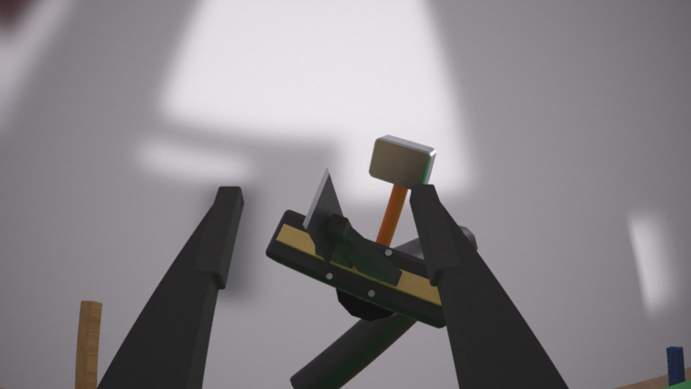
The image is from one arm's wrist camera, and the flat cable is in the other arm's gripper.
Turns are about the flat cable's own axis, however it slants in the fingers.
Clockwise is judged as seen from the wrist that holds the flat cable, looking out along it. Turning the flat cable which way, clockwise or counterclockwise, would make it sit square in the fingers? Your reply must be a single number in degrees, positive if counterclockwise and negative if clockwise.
6

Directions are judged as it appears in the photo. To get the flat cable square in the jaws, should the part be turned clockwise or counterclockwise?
Clockwise

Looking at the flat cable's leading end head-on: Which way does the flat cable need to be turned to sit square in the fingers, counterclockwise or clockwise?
Clockwise
